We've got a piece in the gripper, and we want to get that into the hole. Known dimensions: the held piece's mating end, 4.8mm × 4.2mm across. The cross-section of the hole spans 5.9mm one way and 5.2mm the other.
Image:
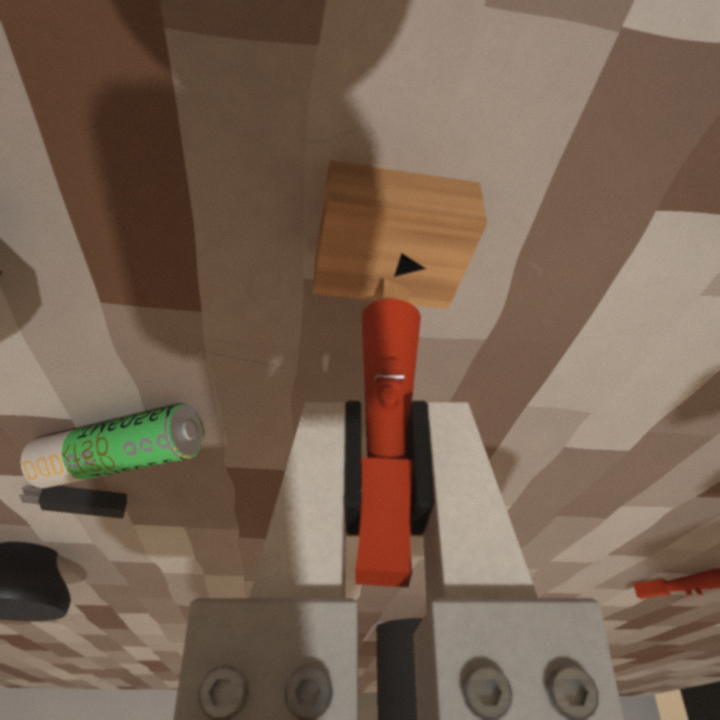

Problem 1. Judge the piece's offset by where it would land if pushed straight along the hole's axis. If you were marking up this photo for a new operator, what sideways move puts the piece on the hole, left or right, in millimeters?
Right, 3 mm
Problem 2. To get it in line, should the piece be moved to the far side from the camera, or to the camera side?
To the camera side, 3 mm.
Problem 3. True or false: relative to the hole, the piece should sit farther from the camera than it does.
False
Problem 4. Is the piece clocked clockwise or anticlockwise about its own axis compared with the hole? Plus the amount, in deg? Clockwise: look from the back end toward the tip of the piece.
10 deg anticlockwise
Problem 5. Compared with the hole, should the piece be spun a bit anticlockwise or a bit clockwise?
clockwise
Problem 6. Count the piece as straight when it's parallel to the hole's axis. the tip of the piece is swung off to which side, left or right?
right
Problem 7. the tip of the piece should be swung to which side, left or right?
left
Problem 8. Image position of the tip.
(392, 287)
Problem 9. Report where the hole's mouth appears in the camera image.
(407, 266)
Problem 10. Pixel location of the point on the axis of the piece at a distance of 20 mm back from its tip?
(388, 385)
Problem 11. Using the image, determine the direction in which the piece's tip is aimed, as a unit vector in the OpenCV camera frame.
[0.06, -0.81, 0.58]
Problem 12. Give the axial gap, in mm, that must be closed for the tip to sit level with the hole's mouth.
2 mm
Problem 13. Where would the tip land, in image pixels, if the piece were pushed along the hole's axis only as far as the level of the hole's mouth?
(391, 278)
